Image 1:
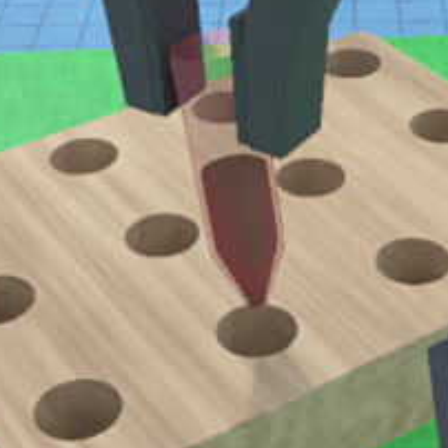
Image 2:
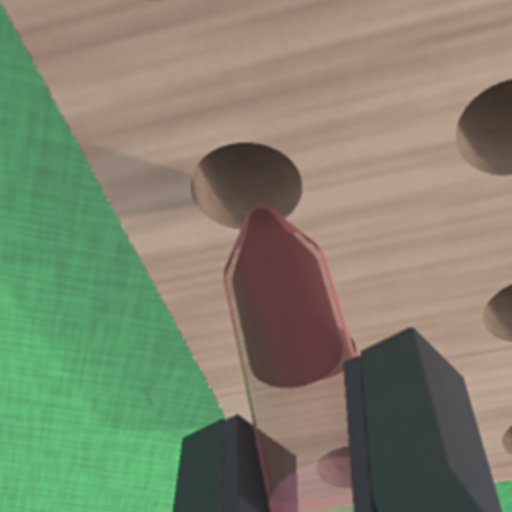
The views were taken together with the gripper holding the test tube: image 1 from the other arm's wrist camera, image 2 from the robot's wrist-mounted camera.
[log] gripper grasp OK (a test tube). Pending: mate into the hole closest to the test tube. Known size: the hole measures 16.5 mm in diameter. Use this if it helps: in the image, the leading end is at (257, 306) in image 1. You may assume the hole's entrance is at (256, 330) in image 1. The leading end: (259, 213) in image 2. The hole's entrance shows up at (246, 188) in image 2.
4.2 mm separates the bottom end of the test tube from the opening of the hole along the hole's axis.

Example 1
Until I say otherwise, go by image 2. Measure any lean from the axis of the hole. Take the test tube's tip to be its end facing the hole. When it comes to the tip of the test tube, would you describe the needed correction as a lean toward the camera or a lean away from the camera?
Toward
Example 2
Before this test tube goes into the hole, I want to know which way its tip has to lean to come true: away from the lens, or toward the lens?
Toward the lens
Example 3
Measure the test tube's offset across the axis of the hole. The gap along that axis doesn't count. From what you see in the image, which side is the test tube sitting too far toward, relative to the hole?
The right
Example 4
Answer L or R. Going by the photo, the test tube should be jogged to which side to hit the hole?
L
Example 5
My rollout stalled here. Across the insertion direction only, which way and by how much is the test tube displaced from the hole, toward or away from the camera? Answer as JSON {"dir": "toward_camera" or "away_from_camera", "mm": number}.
{"dir": "away_from_camera", "mm": 1}
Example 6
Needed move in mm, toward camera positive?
1 mm
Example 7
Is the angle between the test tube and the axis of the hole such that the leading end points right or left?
left
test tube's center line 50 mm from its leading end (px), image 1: (212, 49)
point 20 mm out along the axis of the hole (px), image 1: (251, 246)
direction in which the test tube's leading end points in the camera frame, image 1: [0.13, 0.76, 0.63]
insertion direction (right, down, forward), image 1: [0.02, 0.68, 0.73]
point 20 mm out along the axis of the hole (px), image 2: (246, 288)
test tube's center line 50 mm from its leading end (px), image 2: (330, 490)
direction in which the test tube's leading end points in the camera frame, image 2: [-0.19, -0.77, 0.61]
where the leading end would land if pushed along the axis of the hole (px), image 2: (259, 193)
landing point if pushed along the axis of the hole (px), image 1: (258, 323)
